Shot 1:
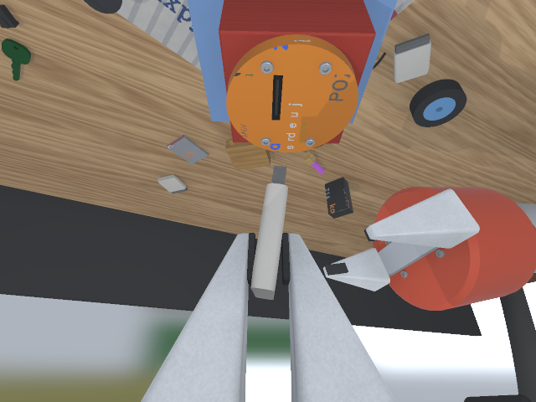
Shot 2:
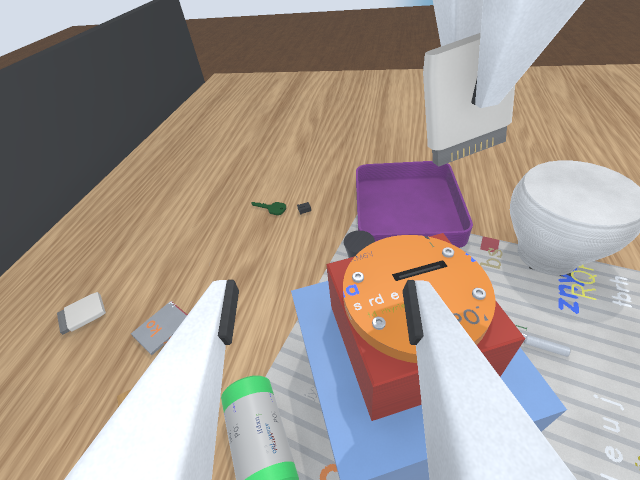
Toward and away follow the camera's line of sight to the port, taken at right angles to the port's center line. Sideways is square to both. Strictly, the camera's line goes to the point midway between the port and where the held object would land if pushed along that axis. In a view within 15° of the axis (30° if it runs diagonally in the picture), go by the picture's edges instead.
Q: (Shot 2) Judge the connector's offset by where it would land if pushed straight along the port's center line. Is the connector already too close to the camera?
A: No

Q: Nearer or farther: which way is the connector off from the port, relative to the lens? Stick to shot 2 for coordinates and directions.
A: Farther

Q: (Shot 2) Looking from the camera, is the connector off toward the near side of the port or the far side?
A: Far side

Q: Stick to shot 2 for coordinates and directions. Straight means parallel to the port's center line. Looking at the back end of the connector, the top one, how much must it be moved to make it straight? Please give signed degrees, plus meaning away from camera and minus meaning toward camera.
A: -2°

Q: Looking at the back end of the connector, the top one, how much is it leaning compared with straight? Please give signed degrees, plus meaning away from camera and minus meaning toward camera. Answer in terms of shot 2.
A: +2°

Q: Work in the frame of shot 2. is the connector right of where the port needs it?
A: yes

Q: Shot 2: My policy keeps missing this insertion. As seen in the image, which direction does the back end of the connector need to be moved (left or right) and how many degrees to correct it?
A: Right, 11 degrees

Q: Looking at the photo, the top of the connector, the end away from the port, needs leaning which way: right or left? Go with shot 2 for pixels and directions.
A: right
